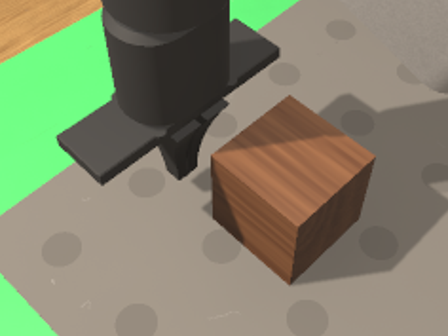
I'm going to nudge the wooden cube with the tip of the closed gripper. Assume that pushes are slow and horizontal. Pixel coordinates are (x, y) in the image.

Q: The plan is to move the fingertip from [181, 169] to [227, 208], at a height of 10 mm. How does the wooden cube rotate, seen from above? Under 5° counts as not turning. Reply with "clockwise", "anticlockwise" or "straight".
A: anticlockwise
